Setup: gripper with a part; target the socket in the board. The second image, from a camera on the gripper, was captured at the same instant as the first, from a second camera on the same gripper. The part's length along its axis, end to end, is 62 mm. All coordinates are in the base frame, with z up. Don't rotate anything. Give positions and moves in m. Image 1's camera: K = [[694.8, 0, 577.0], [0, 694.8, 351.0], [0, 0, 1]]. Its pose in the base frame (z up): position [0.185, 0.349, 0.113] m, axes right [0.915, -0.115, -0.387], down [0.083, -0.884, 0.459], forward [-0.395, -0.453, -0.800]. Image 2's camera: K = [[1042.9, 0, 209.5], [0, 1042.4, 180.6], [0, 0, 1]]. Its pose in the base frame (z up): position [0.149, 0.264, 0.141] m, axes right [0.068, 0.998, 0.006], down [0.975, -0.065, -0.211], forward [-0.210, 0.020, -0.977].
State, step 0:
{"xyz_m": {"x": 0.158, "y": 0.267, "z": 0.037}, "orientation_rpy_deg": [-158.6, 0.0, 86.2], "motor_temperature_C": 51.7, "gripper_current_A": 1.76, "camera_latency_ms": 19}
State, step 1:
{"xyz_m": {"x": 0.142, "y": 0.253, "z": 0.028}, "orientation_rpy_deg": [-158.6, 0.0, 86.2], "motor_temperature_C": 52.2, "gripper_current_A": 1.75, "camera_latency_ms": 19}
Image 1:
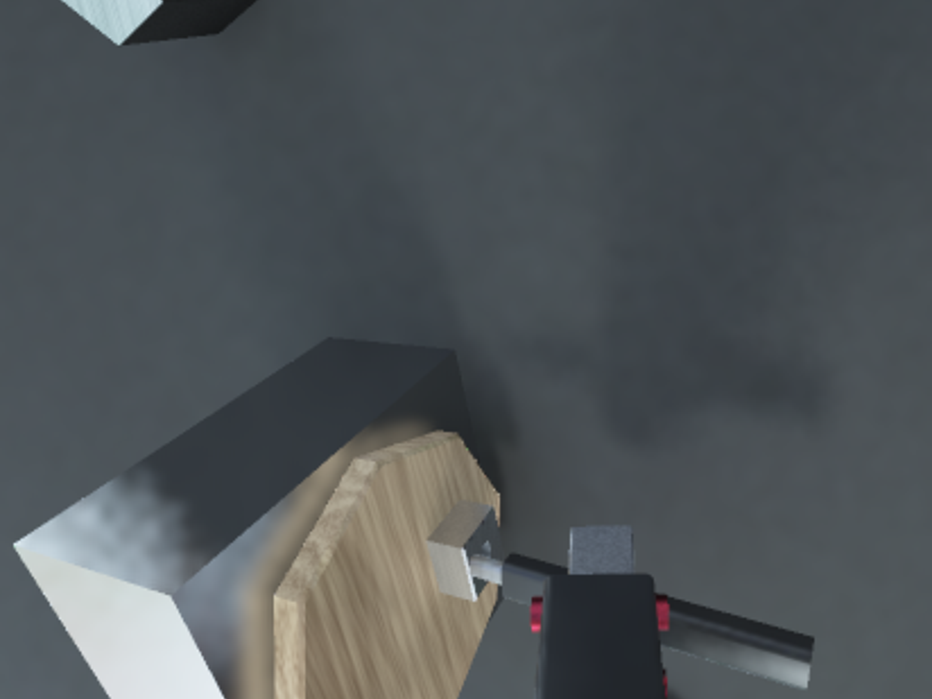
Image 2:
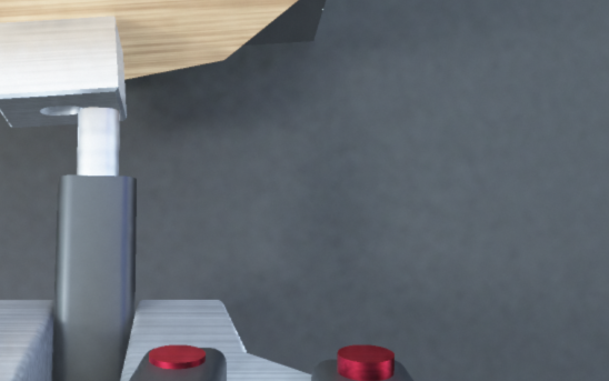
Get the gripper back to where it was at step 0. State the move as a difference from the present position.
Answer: {"x": 0.016, "y": 0.014, "z": 0.009}
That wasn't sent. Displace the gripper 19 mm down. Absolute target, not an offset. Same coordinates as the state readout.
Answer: {"x": 0.142, "y": 0.253, "z": 0.009}
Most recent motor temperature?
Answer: 52.2 C
